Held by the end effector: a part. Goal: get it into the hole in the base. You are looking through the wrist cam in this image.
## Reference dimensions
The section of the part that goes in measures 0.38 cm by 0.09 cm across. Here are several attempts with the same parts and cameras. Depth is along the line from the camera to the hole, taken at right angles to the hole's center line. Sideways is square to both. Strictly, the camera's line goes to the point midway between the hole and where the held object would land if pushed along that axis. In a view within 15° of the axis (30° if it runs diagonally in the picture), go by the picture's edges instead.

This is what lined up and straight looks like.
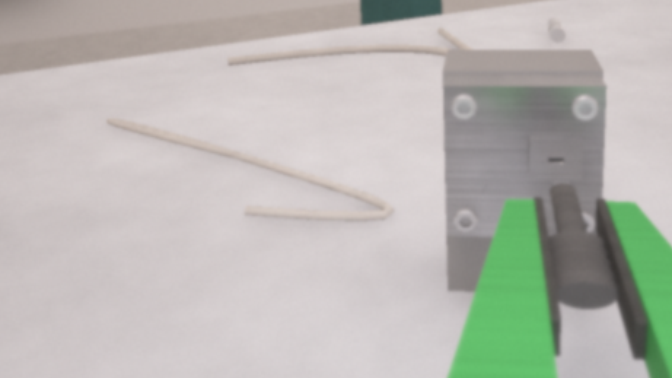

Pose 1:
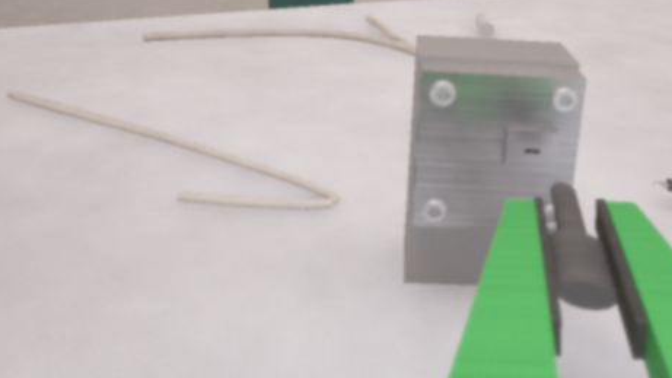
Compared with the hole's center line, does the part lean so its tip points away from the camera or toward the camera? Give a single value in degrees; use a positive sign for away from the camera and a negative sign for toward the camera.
3.7

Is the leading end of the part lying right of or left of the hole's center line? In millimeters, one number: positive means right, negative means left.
3
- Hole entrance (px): (532, 151)

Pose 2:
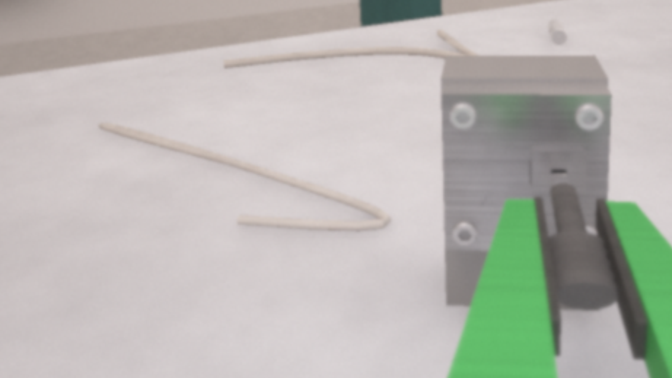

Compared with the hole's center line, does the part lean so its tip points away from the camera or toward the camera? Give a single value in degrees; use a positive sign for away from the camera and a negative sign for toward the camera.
-0.2

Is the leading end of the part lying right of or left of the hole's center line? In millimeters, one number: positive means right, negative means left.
0
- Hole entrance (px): (558, 171)

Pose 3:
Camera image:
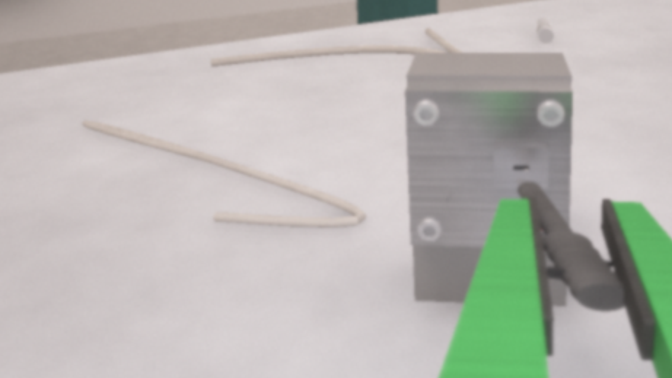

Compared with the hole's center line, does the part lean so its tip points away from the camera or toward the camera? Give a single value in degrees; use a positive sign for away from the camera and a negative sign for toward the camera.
-3.9

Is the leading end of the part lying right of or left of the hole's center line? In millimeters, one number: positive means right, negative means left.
0
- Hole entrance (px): (521, 168)

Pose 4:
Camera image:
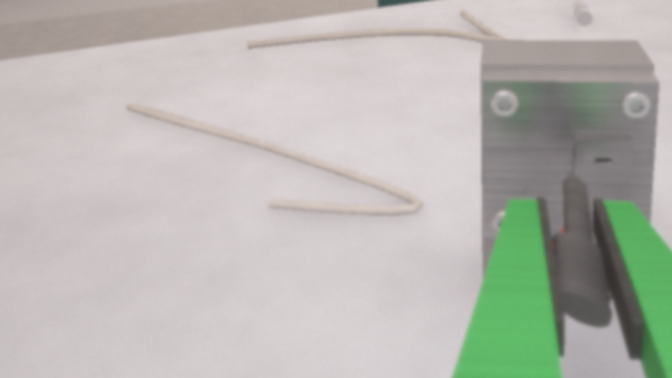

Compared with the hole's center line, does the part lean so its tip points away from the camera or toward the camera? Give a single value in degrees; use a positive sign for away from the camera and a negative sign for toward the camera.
-3.7

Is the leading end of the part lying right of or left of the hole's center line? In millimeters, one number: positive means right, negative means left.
-8
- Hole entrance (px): (603, 160)

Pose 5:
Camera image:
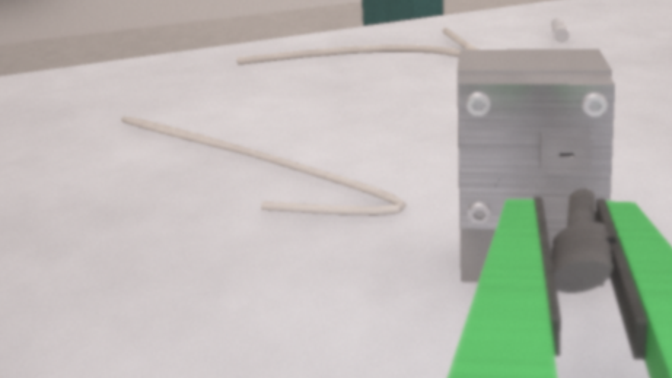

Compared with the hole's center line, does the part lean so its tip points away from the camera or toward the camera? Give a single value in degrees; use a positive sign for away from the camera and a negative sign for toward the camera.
8.9

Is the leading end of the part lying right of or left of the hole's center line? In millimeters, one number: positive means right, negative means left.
1
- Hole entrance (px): (566, 155)

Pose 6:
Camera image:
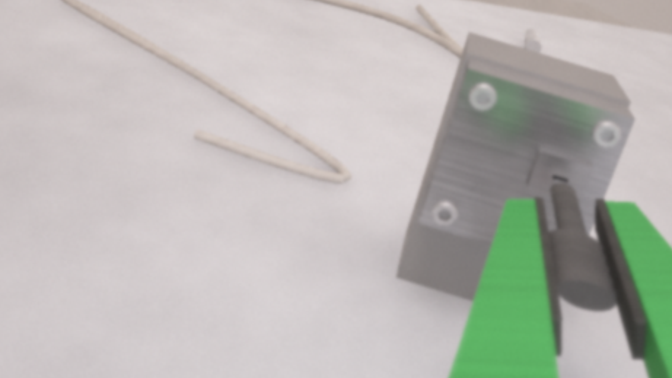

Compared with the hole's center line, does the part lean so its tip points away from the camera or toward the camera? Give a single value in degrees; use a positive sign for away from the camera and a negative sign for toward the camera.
0.3

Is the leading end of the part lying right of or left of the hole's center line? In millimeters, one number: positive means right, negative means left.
0
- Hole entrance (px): (560, 179)

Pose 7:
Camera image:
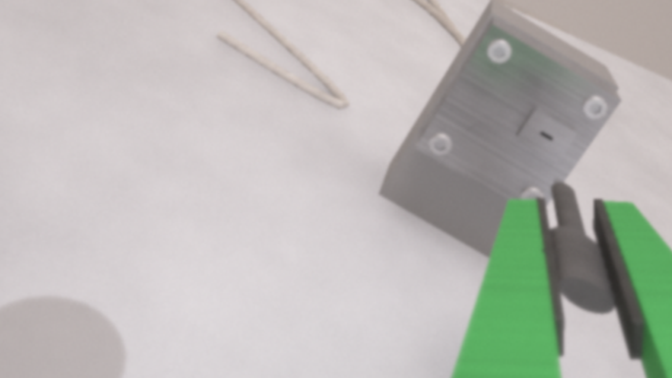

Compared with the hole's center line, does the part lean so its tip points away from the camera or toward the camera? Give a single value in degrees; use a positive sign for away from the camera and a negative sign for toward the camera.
0.0

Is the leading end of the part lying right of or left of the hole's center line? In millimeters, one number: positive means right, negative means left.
1
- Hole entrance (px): (546, 136)
